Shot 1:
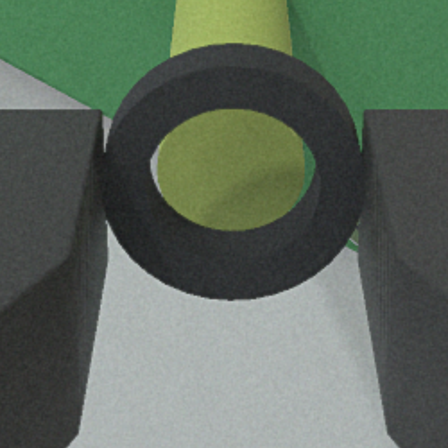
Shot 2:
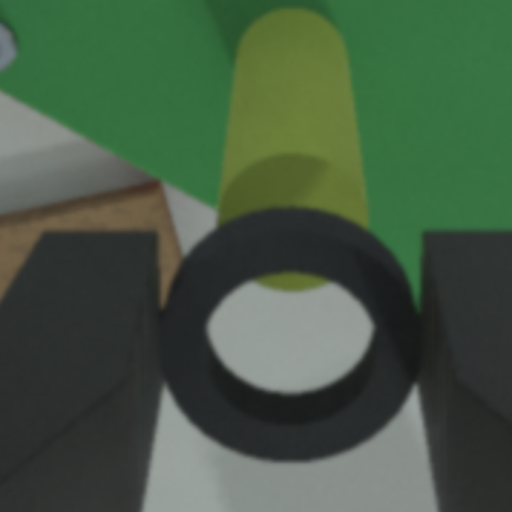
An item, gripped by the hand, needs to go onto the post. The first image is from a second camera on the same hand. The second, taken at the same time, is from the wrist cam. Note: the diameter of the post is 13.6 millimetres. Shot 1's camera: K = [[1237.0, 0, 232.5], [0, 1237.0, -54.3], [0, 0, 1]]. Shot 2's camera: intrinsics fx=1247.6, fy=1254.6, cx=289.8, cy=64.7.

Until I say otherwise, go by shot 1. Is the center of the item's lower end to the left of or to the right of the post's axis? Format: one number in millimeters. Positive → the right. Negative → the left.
0.2
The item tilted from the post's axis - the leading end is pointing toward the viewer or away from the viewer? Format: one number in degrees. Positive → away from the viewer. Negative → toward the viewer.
0.0
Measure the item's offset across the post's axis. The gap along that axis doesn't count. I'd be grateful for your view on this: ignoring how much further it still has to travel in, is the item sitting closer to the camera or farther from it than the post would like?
closer
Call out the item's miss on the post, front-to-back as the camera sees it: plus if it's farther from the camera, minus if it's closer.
-5.3 mm
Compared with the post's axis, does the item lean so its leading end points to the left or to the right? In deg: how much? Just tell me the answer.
0.0°
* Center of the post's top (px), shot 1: (230, 171)
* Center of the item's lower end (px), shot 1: (232, 158)
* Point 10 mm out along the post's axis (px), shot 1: (230, 230)
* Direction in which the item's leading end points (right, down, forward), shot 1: [0.00, -0.32, 0.95]
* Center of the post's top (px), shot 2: (292, 224)
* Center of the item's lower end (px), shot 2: (290, 320)
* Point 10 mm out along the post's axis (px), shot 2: (292, 278)
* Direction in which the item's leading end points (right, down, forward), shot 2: [0.00, -0.32, 0.95]
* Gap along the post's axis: 7.3 mm
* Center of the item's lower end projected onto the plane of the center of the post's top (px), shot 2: (290, 277)
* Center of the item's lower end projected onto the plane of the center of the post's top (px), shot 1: (232, 118)
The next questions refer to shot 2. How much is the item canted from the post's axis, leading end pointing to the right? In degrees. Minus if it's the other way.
0.0
